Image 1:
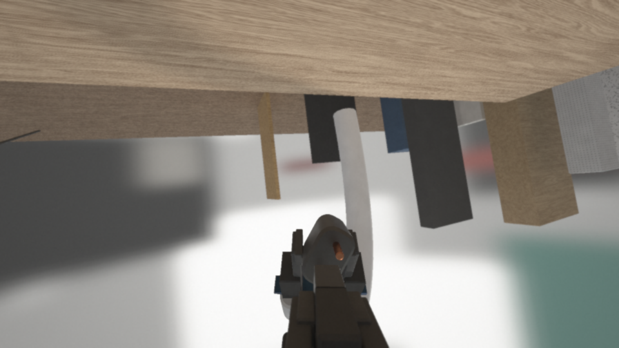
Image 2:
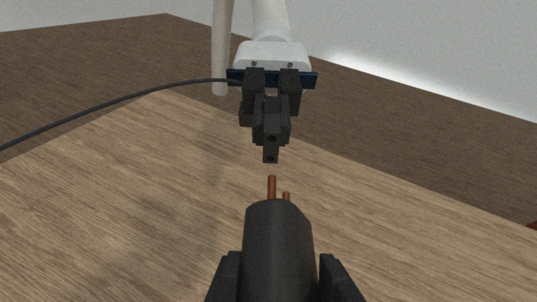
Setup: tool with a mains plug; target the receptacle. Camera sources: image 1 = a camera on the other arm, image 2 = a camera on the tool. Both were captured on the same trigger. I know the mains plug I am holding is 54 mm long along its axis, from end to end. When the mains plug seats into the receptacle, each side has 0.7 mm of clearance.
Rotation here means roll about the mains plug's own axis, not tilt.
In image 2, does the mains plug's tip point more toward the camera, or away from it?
Away
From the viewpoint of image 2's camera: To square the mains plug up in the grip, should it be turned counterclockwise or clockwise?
Clockwise
